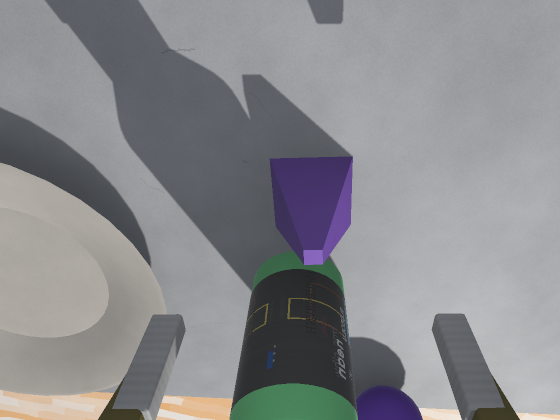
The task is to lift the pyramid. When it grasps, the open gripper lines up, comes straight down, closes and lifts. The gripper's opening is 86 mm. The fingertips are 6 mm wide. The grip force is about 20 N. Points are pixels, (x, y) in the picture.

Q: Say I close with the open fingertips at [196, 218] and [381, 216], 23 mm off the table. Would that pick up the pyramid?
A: Yes
